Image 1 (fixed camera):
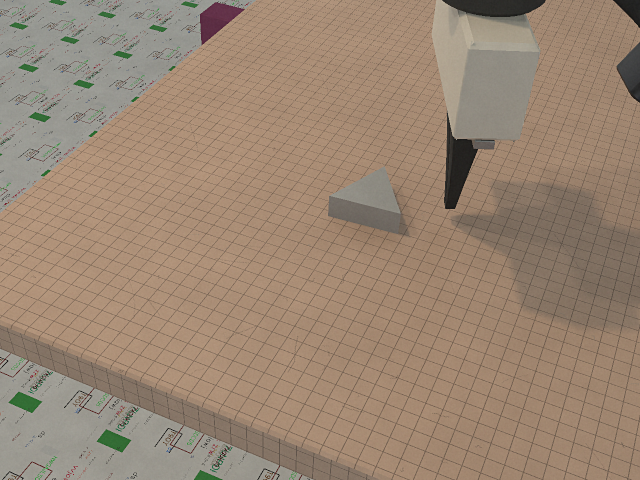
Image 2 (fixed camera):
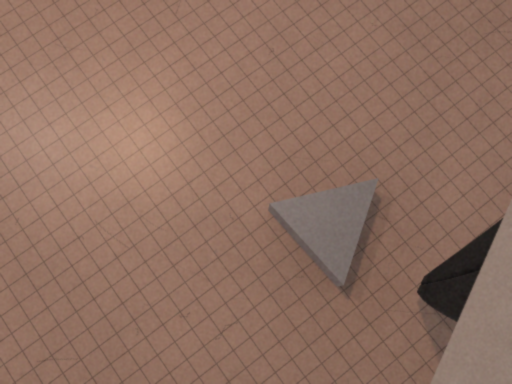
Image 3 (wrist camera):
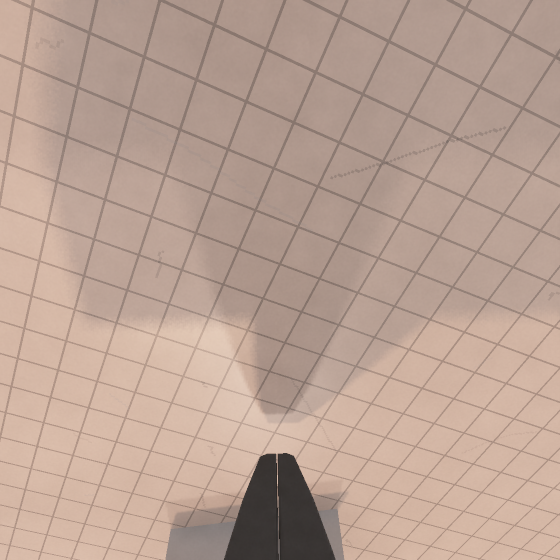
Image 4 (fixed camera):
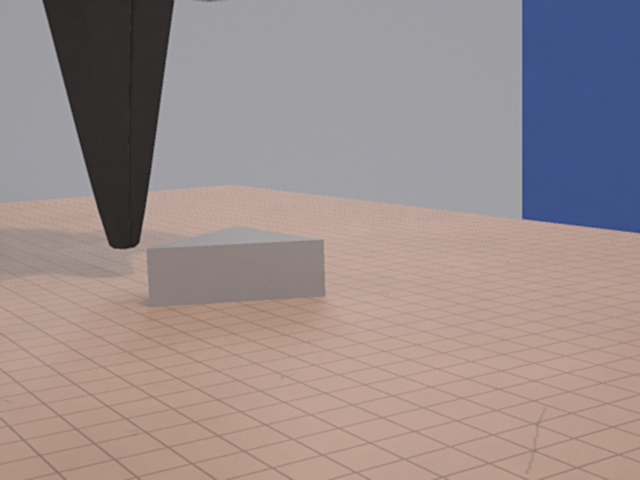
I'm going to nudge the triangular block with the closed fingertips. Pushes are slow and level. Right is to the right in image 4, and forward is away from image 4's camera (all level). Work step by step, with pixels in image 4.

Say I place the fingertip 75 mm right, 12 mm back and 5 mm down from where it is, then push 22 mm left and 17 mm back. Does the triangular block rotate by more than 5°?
Center of mass: (237, 265)
Path: (324, 260) to (260, 270)
Looking along the push, its line passes 1 mm right of the center of mass.
That leaves almost no lever to turn it.
Answer: No.
